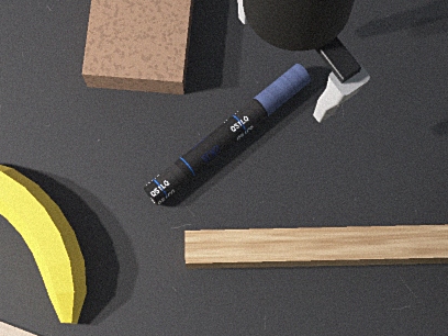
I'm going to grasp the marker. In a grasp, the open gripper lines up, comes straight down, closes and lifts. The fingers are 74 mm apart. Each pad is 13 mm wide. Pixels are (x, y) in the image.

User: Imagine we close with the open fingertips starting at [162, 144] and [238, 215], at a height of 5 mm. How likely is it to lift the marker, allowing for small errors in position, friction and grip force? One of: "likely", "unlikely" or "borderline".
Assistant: likely
